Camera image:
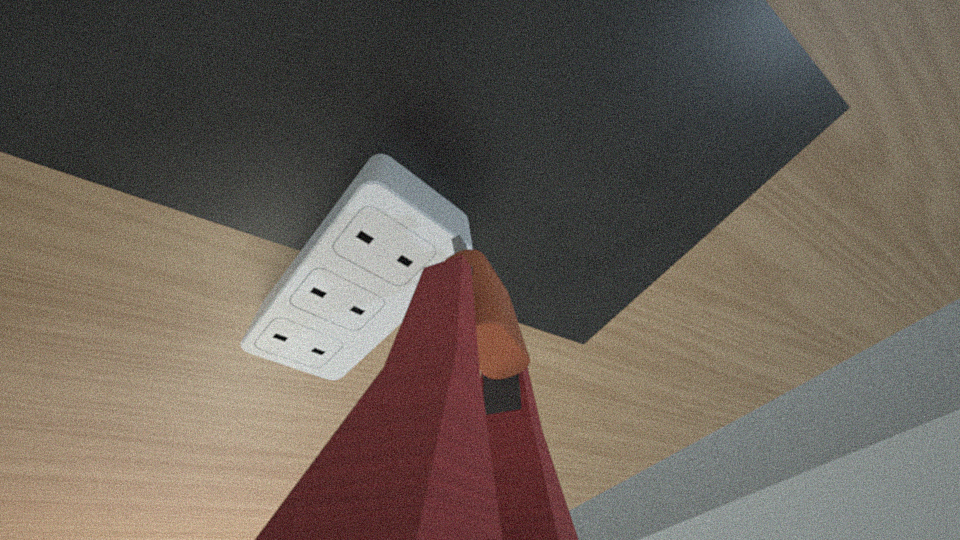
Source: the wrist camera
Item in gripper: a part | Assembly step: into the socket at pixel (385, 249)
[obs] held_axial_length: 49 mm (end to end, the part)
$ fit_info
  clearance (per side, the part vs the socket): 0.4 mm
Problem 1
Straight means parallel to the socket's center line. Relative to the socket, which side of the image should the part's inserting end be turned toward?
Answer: Right
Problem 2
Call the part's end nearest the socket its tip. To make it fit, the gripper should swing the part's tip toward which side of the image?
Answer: Right
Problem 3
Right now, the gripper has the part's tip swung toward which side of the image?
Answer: Left
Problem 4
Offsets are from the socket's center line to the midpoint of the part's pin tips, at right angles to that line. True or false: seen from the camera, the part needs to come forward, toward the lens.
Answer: False
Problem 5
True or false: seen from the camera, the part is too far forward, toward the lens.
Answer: True
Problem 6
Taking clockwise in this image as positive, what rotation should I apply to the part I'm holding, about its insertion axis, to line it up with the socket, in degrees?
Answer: -21°
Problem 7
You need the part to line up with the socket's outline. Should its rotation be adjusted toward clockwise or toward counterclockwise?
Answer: It should be adjusted toward counterclockwise.
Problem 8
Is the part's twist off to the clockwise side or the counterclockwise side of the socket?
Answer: clockwise
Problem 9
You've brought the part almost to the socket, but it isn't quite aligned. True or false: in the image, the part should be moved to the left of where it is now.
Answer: True
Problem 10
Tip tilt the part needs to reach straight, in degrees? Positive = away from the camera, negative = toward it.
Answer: +5°
